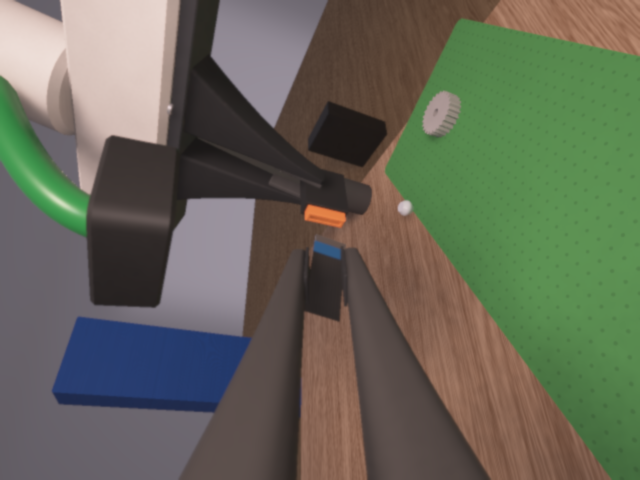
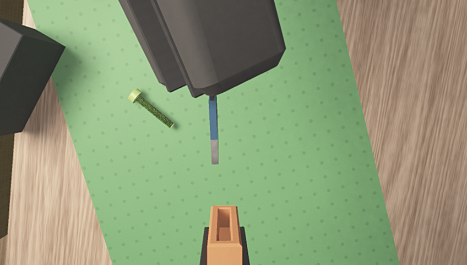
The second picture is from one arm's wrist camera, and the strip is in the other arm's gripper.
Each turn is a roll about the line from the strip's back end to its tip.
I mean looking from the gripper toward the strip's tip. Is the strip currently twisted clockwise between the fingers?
yes

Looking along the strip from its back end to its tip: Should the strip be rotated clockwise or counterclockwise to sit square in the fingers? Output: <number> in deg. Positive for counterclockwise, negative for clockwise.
22

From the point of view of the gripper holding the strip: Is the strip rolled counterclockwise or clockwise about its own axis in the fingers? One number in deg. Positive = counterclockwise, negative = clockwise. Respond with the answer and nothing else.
-22
